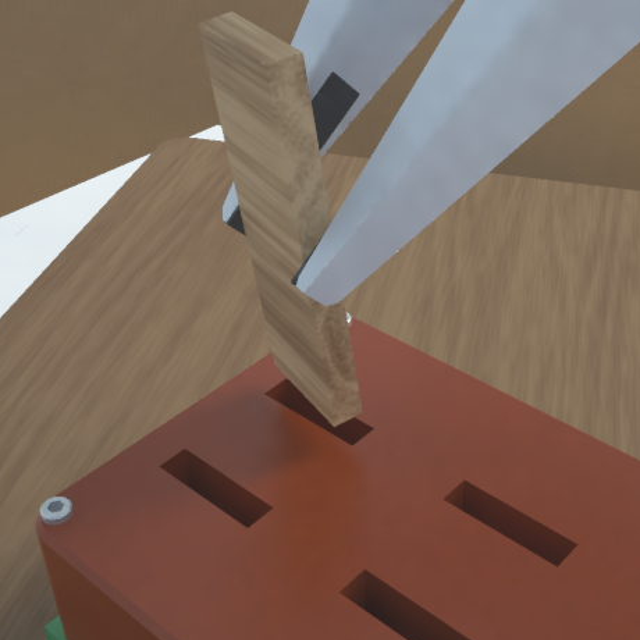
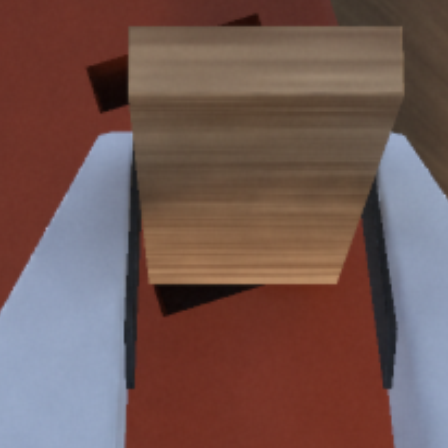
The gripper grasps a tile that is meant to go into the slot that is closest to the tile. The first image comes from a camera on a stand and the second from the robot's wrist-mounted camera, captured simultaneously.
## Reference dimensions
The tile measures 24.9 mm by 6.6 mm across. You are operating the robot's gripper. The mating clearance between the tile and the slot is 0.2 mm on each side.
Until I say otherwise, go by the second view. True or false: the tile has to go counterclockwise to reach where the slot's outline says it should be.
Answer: True.
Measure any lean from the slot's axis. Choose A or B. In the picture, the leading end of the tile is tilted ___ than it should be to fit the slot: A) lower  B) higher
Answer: A
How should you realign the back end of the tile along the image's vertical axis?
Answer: Tilt it down
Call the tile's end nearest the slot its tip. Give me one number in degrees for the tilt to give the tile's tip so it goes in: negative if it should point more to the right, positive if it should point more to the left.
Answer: -2.0°
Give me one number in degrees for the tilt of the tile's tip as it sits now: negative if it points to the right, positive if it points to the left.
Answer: +2.0°
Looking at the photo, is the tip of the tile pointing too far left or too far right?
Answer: It's pointing too far left.
